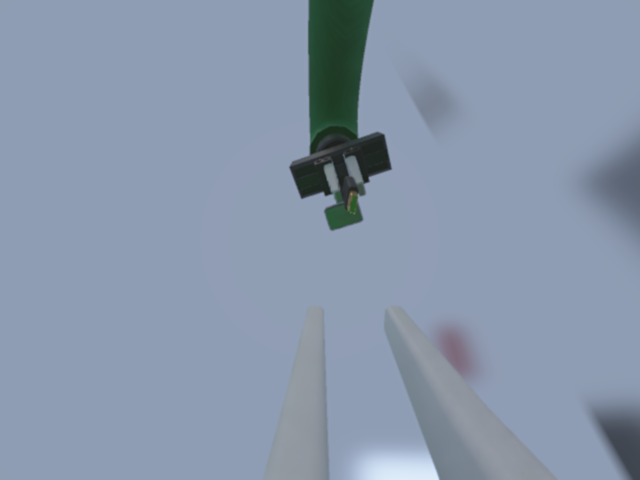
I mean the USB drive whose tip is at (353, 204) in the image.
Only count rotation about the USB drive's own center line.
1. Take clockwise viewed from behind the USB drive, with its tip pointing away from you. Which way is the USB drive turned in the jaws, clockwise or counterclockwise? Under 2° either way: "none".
counterclockwise

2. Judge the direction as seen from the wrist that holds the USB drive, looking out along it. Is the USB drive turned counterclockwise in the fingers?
yes

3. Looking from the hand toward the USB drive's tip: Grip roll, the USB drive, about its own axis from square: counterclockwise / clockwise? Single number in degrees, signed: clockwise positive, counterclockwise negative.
-27

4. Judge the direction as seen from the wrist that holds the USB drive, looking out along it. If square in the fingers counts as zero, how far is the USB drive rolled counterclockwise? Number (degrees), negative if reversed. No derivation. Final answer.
27
